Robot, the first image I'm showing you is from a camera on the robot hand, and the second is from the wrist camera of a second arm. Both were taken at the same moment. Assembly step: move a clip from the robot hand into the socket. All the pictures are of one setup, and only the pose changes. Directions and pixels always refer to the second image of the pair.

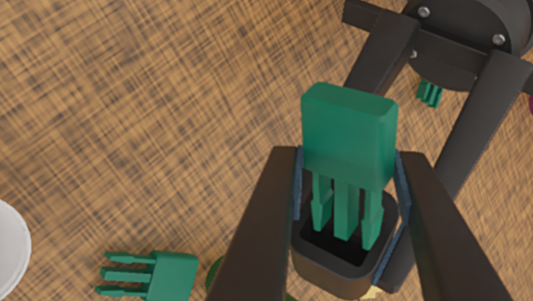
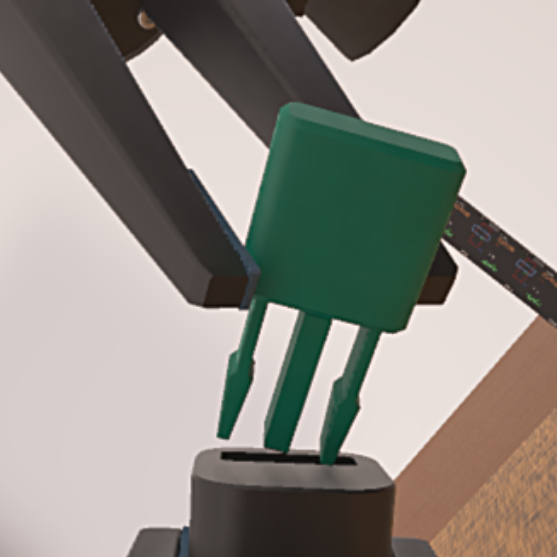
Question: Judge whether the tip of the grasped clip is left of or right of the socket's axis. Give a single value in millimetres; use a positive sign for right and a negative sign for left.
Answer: -2.0
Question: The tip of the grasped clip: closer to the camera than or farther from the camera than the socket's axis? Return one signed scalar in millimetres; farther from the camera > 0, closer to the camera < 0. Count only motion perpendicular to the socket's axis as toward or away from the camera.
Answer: -3.0
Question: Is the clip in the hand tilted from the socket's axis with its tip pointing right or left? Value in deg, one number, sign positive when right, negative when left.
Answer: -13
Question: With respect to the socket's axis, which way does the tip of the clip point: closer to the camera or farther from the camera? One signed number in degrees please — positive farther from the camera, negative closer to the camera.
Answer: 22
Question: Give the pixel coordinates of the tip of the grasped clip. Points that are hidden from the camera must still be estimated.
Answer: [275, 439]
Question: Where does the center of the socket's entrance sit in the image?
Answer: [288, 458]
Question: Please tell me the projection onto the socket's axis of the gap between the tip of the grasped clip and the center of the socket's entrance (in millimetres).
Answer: 3.3

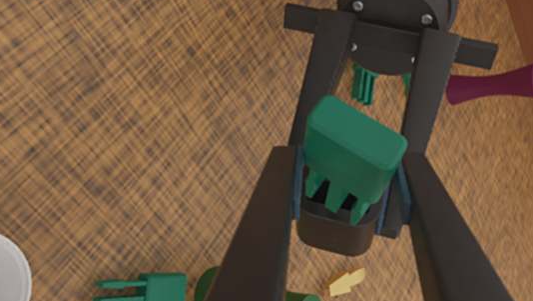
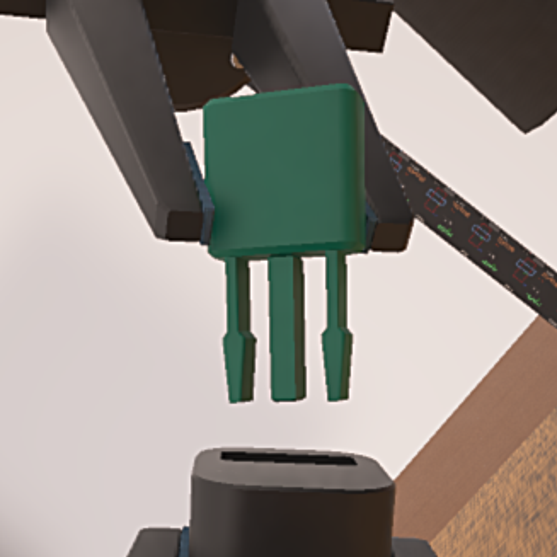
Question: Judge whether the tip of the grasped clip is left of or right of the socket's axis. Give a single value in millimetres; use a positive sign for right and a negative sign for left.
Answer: -0.3
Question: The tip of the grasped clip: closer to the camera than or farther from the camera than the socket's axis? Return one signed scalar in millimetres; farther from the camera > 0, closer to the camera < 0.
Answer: 6.0
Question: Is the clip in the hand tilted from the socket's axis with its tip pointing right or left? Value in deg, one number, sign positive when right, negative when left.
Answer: 4
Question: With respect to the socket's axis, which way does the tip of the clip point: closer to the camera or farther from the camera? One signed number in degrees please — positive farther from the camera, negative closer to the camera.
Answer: -4
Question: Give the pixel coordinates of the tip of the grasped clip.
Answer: [289, 401]
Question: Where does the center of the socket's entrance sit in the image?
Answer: [288, 458]
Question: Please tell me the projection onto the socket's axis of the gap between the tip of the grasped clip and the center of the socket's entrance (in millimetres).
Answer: 7.9

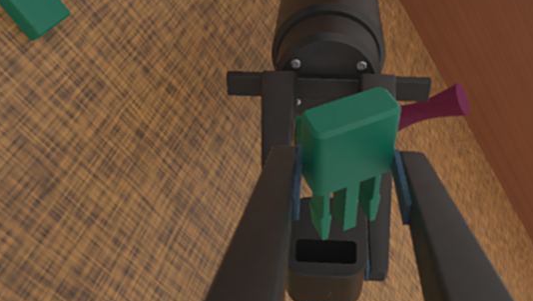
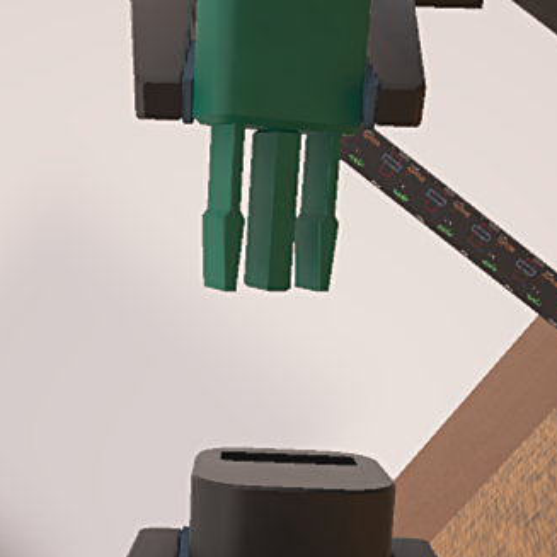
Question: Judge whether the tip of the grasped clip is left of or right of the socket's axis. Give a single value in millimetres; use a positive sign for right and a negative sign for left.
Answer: -4.5
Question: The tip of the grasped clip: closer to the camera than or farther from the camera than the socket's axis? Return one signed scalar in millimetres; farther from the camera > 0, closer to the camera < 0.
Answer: 2.0
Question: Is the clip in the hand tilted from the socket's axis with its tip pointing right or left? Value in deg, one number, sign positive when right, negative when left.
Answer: -1
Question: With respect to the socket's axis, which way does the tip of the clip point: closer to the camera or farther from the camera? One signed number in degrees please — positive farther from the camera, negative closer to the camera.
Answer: 5
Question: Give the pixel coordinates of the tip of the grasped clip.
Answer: [266, 289]
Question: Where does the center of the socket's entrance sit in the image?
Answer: [288, 458]
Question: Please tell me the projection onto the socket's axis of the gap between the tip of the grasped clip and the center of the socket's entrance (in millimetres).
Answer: 24.7

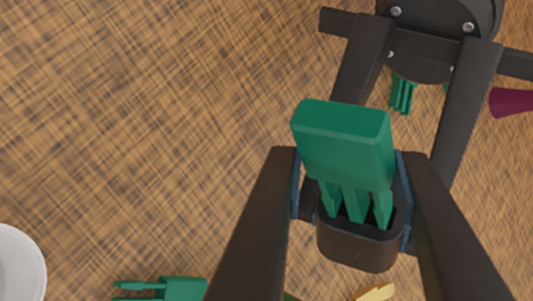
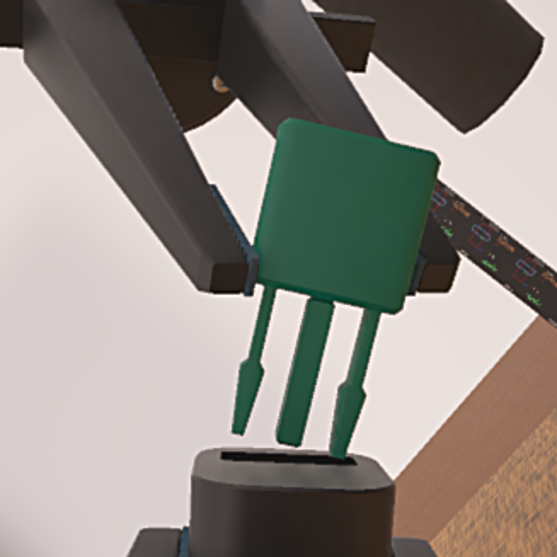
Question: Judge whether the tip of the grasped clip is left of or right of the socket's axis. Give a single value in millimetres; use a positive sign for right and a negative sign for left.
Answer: -0.3
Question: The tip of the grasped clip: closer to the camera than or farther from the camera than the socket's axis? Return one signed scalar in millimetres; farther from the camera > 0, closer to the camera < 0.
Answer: 2.2
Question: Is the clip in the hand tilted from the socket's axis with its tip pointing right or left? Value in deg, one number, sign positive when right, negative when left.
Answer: -10
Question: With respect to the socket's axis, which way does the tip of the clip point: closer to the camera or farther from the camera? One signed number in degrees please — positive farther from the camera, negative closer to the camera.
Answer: -1
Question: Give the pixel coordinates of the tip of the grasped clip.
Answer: [286, 442]
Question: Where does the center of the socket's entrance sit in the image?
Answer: [288, 458]
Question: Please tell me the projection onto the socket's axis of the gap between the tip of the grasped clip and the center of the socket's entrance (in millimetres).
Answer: 2.0

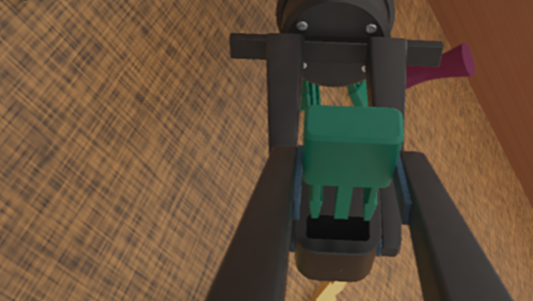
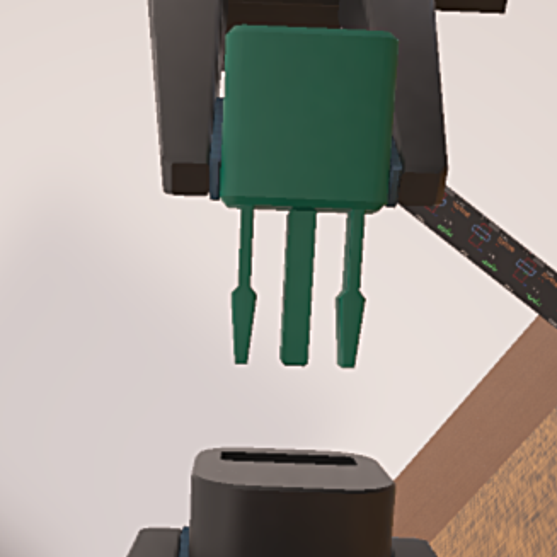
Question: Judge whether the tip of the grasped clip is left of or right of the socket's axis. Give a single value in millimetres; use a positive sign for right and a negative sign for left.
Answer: 0.0
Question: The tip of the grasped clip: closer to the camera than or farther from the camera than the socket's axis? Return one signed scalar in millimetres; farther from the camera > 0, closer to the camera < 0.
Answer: 0.0
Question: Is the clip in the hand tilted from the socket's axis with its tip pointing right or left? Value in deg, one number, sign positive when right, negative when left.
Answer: 0
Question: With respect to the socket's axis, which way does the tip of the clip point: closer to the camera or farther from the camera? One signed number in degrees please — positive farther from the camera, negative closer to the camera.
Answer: 0
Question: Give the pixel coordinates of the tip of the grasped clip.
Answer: [293, 364]
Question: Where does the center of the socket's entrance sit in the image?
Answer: [288, 458]
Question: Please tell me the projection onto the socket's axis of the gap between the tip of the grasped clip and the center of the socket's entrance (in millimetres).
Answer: 14.0

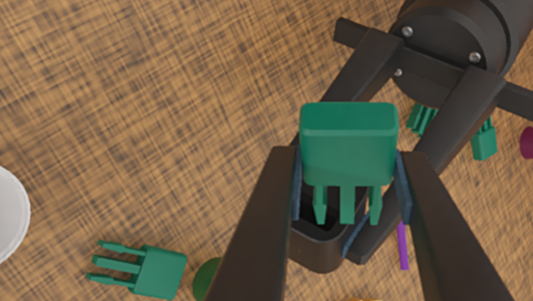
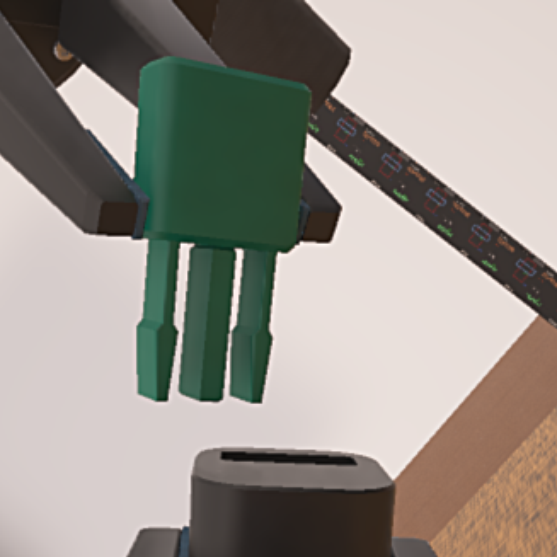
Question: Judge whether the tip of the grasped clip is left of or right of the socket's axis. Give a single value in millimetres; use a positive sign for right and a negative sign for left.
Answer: -13.5
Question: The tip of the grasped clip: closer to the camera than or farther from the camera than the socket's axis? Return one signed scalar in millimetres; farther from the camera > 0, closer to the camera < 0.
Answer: -0.7
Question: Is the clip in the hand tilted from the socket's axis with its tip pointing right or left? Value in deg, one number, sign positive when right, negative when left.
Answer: -3
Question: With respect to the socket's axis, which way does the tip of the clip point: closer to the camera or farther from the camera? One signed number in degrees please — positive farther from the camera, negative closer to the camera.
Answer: 1
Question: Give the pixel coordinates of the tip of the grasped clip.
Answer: [199, 398]
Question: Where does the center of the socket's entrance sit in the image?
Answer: [288, 458]
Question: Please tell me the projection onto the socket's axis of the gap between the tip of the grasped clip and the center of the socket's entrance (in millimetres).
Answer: 8.5
